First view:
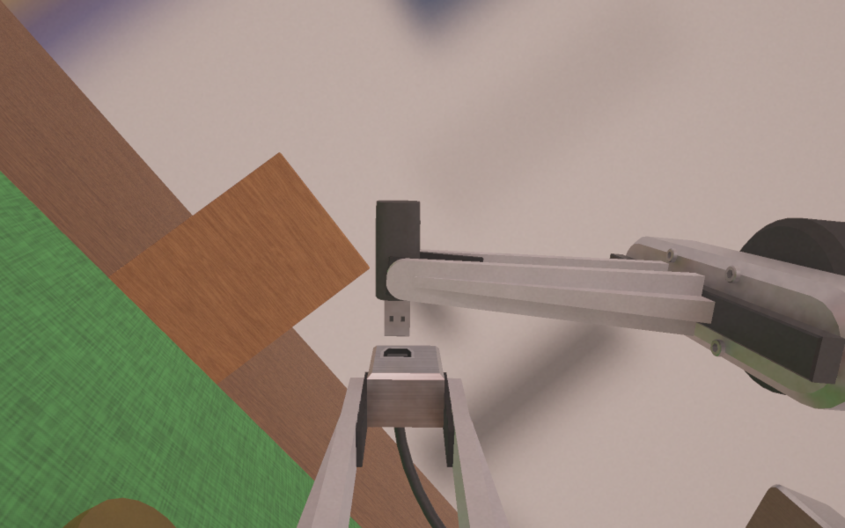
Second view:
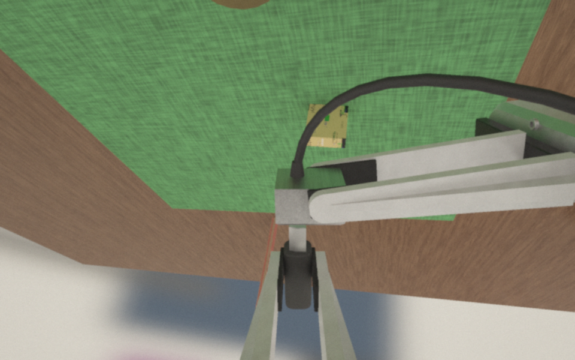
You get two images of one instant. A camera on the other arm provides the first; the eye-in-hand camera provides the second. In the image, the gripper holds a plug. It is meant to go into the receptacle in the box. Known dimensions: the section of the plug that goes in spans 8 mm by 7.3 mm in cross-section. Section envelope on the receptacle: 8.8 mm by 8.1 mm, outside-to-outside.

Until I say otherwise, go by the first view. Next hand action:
It's lined up and straight, so guide it straight in.
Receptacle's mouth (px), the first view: (397, 352)
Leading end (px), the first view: (397, 332)
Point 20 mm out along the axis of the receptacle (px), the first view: (398, 291)
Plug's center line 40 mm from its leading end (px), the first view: (398, 206)
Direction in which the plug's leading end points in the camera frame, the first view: [-0.02, 0.98, 0.18]
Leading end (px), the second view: (297, 223)
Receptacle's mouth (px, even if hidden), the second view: (297, 210)
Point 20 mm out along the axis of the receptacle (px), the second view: (297, 250)
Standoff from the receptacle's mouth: 6.6 mm
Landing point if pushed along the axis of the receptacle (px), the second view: (297, 210)
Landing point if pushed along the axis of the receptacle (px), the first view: (397, 352)
